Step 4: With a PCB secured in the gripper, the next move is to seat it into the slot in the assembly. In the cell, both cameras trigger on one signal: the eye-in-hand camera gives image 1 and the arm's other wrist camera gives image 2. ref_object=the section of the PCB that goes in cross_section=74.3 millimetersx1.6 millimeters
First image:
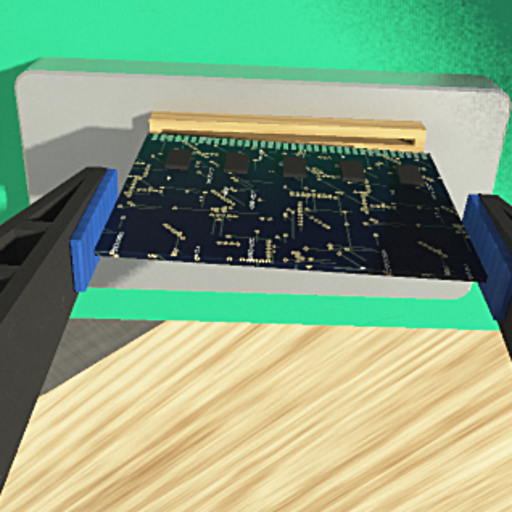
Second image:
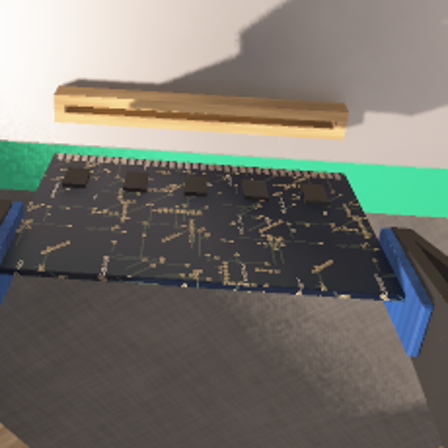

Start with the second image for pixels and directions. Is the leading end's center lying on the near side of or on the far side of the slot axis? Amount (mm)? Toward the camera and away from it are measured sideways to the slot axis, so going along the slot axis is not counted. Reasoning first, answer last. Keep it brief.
The second image: leading end at (199, 165), slot at (199, 117)
The first image: leading end at (288, 145), slot at (287, 137)
Let g be the gap along the axis, d the offset away from the second image's camera, and s the offset to the right in the second image
s ≈ 0.8 mm
In the second image it looks 12.3 mm out along the axis: 0.39 g + 0.92 d - 0.01 s = 12.3
In the first image it looks 2.0 mm out along the axis: 0.39 g - 0.91 d - 0.13 s = 2.0
Solving: g = 18.4 mm, d = 5.6 mm
Final answer: 5.6 mm to the far side
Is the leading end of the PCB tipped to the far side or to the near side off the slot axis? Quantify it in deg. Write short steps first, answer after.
Leading end at (199, 165)
50 mm back along its center line: (202, 279)
If it were straight, that would be at (193, 288)
The difference has a component of 9.4 px to the near side
At about 4.25 px/mm, that's 9.4 / 4.25 = 2.2 mm
Its tail end leans asin(2.2 / 50) = 3° that way, so its leading end points to the far side
Final answer: 3 deg to the far side
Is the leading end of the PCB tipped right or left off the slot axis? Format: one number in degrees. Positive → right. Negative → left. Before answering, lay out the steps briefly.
Leading end at (199, 165)
50 mm back along its center line: (202, 279)
If it were straight, that would be at (193, 288)
The difference has a component of 8.1 px right
At about 5.38 px/mm, that's 8.1 / 5.38 = 1.5 mm
Its tail end leans asin(1.5 / 50) = 2° that way, so its leading end points left
Final answer: -2
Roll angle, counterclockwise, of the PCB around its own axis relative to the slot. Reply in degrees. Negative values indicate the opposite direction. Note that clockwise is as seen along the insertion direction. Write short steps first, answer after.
Across its leading end, its midline runs from (60, 155) to (337, 175)
Matched to the slot, that would run from (60, 158) to (338, 172)
So it's rolled about 1° clockwise
Final answer: -1
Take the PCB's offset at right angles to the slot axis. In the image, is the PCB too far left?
No
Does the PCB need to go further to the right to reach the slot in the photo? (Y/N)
N
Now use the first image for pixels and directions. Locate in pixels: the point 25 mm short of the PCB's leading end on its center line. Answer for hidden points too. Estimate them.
(289, 194)
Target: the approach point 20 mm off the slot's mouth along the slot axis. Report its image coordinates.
(290, 167)
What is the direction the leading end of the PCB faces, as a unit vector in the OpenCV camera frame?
[0.02, -0.45, 0.89]
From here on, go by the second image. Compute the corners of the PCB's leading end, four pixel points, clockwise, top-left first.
(60, 152), (338, 172), (337, 178), (60, 158)
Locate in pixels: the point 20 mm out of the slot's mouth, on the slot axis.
(197, 149)
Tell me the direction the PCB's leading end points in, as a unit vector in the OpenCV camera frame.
[0.02, -0.45, 0.89]
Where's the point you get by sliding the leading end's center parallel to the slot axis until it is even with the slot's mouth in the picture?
(201, 135)
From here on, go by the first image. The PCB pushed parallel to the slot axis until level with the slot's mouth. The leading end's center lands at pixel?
(286, 120)
